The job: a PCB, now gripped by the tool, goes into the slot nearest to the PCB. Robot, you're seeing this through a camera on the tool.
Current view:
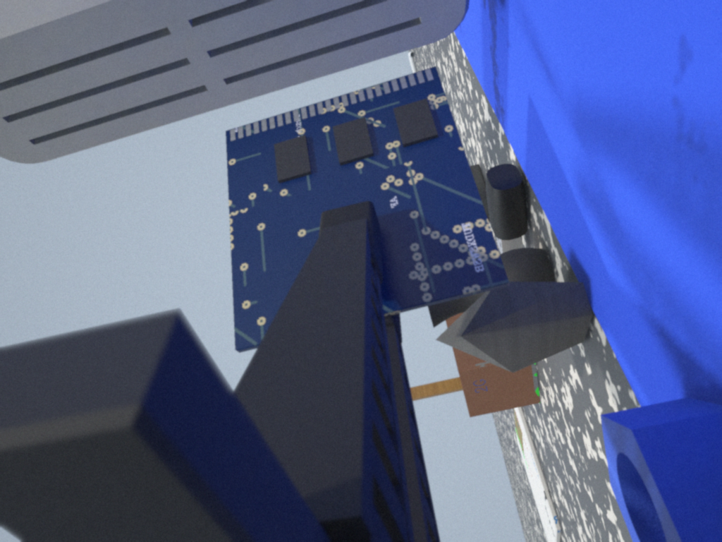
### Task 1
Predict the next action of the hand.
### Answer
It's lined up and straight, so slide it straight in.
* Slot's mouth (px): (320, 52)
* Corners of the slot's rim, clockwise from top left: (224, 78), (419, 17), (420, 24), (227, 84)
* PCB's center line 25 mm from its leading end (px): (343, 183)
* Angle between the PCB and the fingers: 24 degrees
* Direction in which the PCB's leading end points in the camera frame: [-0.16, -0.86, 0.49]
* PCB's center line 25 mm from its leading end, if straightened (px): (342, 183)
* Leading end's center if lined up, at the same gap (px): (328, 101)
